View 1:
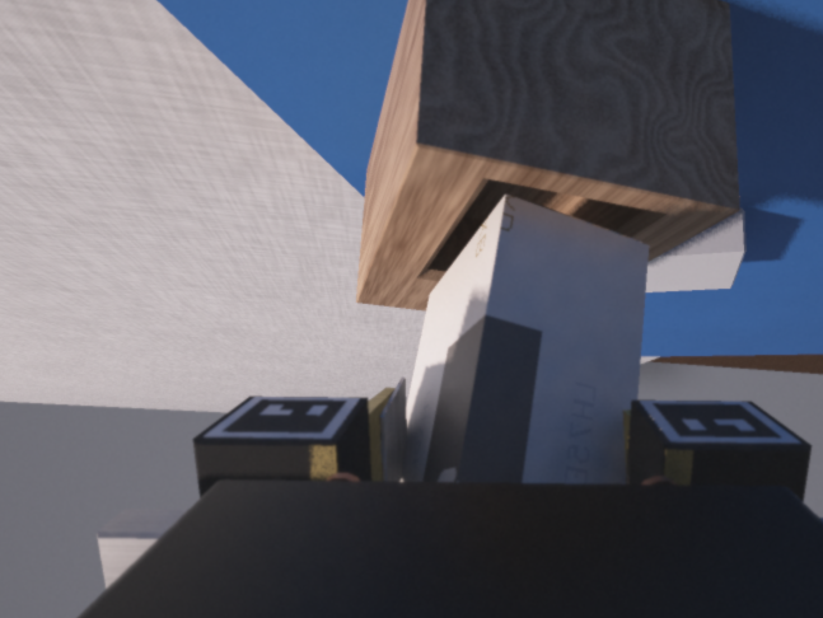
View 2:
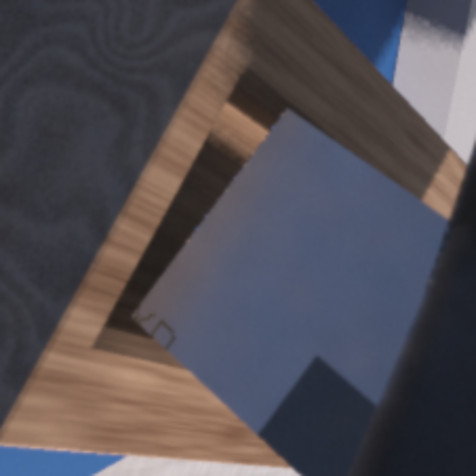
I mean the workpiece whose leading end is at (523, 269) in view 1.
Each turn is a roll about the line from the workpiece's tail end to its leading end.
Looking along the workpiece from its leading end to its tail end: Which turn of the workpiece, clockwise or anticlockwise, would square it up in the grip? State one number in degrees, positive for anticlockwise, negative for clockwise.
-21

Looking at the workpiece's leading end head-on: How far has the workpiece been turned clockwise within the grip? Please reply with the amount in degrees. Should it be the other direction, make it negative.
-21

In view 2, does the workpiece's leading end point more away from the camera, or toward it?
away

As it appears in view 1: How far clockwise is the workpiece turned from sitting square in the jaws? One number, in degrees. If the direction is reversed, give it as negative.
+21

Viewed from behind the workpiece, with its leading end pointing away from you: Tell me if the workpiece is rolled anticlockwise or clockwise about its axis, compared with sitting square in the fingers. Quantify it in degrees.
clockwise, 21°
